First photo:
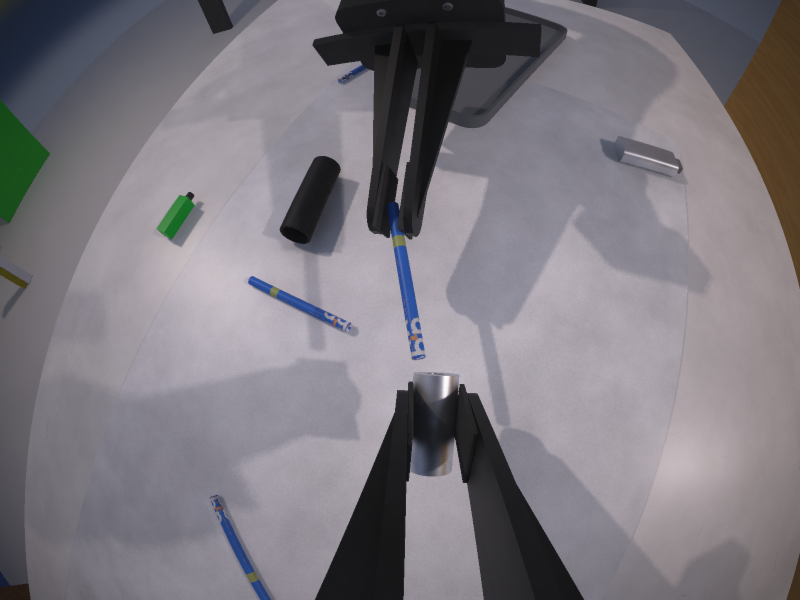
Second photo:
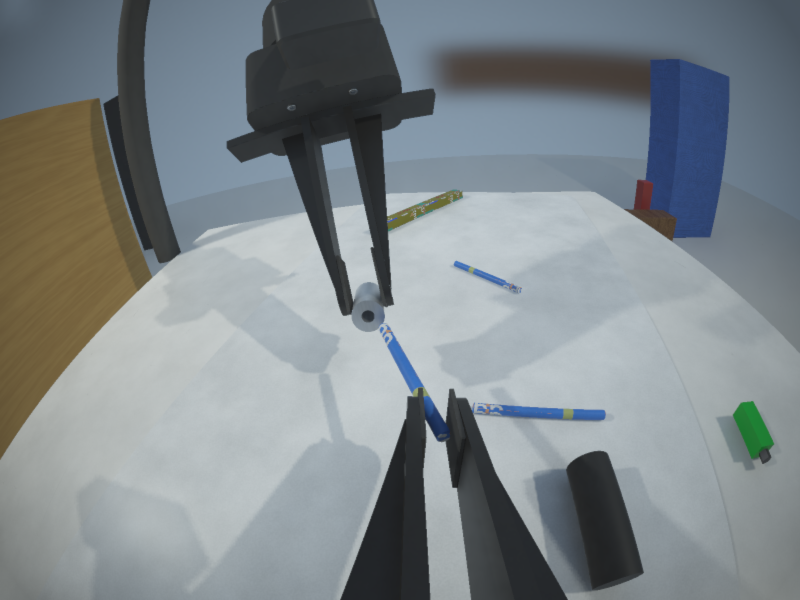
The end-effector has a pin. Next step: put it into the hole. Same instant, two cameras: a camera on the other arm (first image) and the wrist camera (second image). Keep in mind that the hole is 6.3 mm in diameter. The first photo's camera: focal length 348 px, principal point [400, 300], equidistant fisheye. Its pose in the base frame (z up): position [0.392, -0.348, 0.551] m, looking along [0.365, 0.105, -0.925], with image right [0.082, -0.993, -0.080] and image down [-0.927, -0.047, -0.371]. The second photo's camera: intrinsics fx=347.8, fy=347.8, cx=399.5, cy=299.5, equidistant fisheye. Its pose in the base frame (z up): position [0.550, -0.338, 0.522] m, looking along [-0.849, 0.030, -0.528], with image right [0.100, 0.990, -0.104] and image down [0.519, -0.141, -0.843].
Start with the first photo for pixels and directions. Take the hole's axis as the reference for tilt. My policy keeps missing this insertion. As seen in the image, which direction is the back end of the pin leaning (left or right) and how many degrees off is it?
Left, 13 degrees
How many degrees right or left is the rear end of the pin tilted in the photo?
13° left.
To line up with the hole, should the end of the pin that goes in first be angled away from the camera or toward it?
away
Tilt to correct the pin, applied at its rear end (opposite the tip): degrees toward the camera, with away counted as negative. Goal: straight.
13°
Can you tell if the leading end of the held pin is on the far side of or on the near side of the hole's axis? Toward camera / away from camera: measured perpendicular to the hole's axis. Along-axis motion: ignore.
far side
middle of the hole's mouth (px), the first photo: [436, 373]
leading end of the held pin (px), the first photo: [418, 358]
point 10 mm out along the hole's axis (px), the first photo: [438, 345]
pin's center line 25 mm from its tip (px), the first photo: [408, 295]
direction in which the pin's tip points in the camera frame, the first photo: [0.15, 0.92, -0.36]
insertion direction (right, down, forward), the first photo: [-0.06, 0.99, -0.13]
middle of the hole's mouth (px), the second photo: [368, 316]
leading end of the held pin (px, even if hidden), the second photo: [383, 327]
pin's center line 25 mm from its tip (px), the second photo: [400, 358]
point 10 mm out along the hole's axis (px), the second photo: [367, 324]
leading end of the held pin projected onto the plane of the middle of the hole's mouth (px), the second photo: [383, 323]
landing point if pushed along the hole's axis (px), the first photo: [418, 371]
